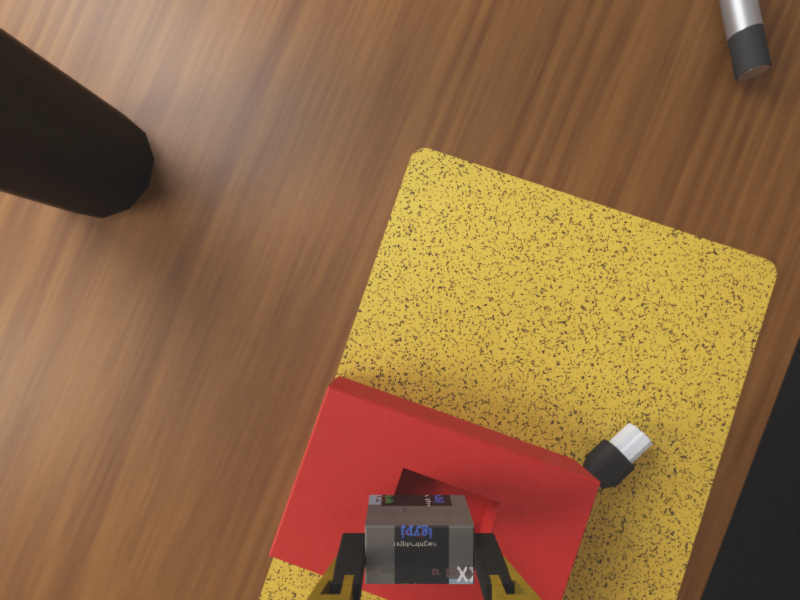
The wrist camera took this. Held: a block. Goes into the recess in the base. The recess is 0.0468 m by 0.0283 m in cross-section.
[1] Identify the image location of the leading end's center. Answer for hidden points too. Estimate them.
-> [416, 519]
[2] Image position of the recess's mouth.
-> [441, 514]
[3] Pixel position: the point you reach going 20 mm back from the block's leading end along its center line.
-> [419, 550]
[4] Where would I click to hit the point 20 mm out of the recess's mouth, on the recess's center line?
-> [446, 540]
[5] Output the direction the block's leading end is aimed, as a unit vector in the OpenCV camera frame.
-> [0.00, 0.00, 1.00]
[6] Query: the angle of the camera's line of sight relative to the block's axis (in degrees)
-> 30°
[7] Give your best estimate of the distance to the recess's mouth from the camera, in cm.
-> 20.1 cm
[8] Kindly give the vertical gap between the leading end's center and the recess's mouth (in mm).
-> 12 mm
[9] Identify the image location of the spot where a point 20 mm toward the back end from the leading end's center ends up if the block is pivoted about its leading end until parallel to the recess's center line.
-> [418, 548]
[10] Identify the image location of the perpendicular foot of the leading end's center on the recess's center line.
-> [443, 528]
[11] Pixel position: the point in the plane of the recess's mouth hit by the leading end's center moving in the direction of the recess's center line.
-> [416, 505]
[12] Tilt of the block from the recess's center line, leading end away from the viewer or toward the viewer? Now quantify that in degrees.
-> toward, 2°
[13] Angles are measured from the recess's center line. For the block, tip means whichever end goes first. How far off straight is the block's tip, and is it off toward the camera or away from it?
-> 2°, toward the camera
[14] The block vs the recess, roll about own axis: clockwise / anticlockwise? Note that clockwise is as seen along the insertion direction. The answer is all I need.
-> anticlockwise
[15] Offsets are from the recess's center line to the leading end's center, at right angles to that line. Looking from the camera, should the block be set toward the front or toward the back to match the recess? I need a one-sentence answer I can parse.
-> It should be set toward the back.
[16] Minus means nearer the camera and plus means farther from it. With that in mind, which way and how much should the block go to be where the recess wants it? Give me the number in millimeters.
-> +5 mm
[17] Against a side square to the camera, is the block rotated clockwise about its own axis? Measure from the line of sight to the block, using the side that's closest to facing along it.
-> yes
